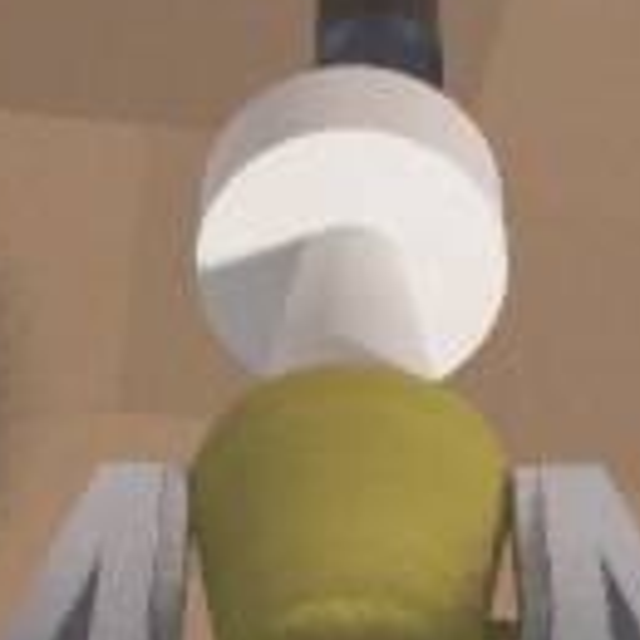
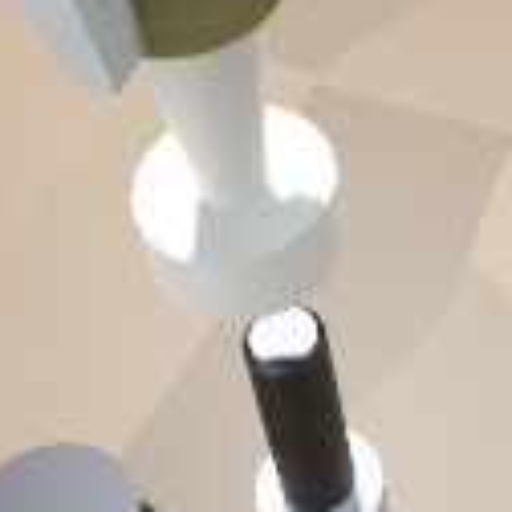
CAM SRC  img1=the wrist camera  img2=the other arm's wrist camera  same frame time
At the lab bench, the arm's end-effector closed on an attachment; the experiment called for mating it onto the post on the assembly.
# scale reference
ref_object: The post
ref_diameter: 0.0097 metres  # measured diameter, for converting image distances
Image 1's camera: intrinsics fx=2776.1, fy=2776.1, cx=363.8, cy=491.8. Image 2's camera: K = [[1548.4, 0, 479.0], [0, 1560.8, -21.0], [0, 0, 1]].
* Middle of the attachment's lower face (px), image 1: (351, 201)
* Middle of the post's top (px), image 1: (378, 77)
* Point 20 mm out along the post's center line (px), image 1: (380, 202)
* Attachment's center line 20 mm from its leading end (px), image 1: (350, 350)
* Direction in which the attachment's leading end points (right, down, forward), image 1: [0.00, -0.55, 0.84]
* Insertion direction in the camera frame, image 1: [0.00, -0.55, 0.84]
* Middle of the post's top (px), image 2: (283, 335)
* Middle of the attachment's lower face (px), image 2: (249, 241)
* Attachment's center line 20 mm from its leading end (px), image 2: (216, 112)
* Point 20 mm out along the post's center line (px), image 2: (257, 226)
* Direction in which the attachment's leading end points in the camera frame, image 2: [0.05, 0.73, 0.69]
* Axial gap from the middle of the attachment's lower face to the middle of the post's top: 19.8 mm
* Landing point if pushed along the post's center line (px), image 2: (276, 349)
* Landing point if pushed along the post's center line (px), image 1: (352, 77)

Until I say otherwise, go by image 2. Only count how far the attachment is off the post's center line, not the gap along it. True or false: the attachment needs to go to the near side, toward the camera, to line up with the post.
False

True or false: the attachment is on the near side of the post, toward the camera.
True

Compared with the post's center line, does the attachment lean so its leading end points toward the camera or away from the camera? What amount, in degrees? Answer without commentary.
0 deg

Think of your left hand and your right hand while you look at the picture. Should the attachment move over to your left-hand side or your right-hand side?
It should move over to the right-hand side.

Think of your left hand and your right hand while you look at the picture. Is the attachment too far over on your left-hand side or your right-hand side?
It's too far over on the left-hand side.

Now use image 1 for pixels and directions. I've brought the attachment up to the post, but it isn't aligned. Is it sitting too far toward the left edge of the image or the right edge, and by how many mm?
The left edge, 2.0 mm

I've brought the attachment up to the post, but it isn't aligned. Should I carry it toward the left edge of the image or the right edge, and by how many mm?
The right edge, 2.0 mm
